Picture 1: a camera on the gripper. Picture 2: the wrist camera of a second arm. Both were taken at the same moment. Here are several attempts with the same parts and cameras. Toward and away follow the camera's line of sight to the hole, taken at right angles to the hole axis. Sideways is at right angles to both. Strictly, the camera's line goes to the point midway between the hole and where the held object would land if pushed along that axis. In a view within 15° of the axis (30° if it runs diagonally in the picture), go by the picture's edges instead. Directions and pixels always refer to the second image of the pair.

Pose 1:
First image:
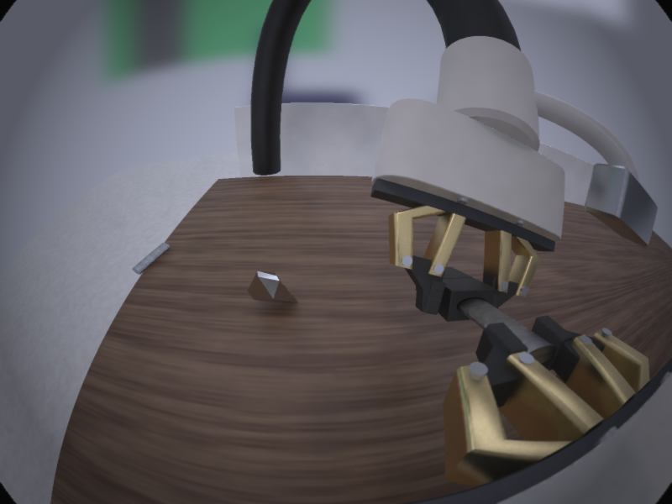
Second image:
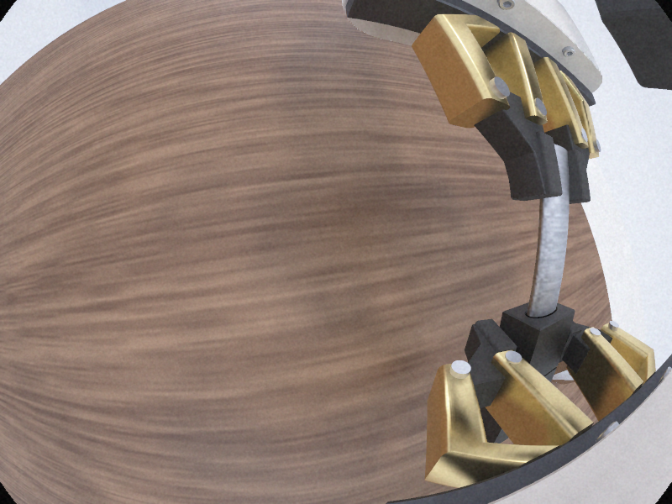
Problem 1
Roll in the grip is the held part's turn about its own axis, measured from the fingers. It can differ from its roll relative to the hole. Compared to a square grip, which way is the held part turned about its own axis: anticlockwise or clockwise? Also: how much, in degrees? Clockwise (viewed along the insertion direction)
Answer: 0°
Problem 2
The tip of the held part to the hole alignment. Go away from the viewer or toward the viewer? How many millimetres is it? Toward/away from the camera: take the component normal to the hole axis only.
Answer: 0.0 mm
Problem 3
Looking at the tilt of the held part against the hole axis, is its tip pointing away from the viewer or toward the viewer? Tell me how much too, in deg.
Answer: 0°
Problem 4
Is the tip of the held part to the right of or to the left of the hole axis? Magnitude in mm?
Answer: 0.0 mm
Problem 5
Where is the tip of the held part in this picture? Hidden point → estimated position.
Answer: [542, 310]

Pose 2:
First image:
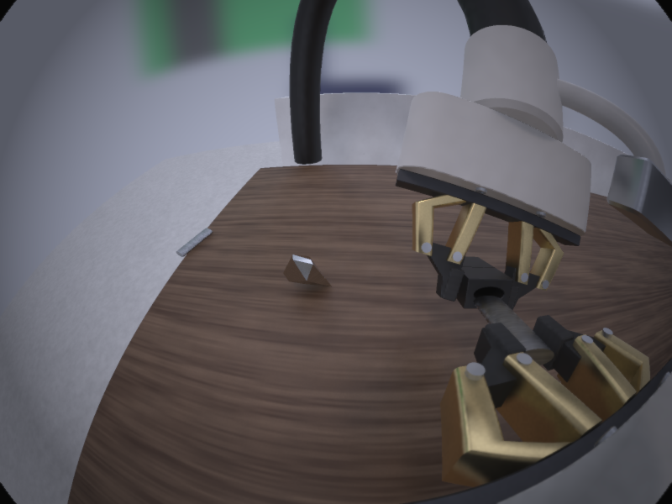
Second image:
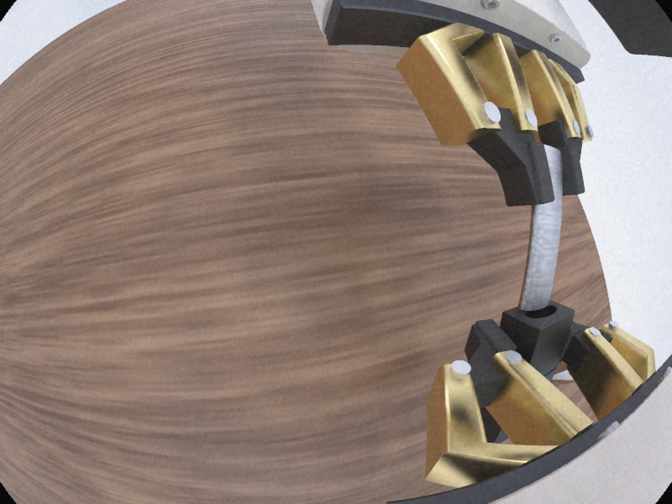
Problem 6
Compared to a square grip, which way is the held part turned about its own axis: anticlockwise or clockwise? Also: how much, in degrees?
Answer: Clockwise, 2°
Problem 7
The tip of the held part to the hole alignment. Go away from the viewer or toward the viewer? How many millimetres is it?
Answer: Toward, 1.8 mm
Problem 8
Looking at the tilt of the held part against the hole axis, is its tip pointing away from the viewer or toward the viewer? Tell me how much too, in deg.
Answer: Toward, 2°
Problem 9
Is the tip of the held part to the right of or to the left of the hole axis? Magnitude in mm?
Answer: Left, 3.1 mm
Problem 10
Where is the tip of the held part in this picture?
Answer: [533, 305]

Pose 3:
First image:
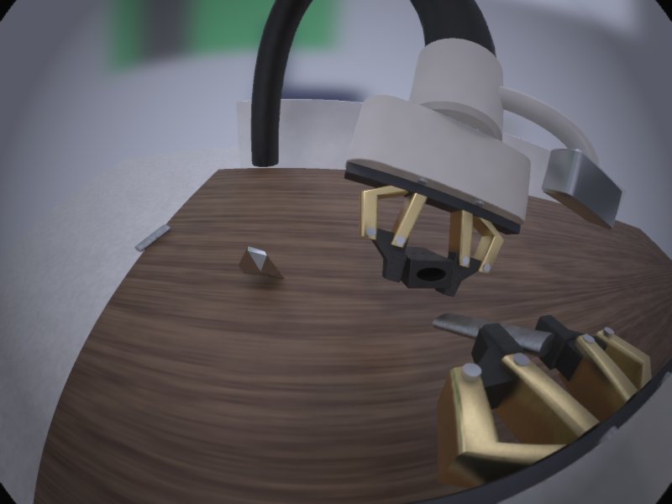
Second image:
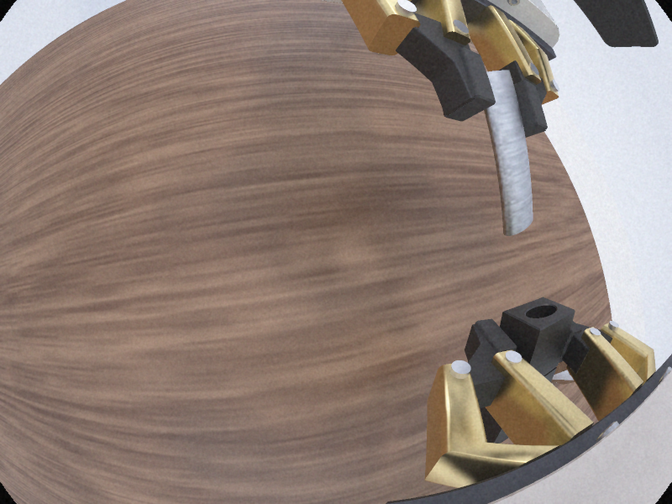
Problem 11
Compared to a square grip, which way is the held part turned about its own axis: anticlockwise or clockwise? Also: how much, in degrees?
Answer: Anticlockwise, 2°
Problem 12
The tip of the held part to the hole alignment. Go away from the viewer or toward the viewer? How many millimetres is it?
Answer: Toward, 8.0 mm
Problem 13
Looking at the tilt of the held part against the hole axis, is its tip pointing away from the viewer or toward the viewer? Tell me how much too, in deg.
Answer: Away, 25°
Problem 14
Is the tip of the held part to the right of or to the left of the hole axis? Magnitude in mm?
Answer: Left, 11.6 mm
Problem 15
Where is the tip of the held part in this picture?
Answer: [518, 225]
